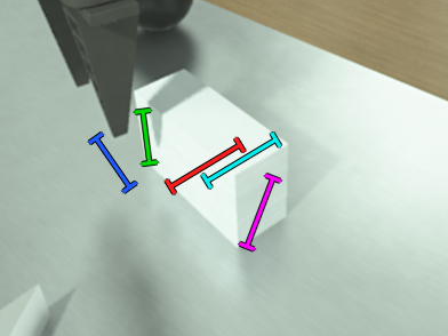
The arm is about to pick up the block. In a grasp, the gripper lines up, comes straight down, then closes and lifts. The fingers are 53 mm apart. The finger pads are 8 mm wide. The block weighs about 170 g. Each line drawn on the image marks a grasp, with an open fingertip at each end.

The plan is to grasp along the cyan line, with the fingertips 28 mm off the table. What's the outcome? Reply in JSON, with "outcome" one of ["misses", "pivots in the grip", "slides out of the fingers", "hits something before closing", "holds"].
{"outcome": "hits something before closing"}
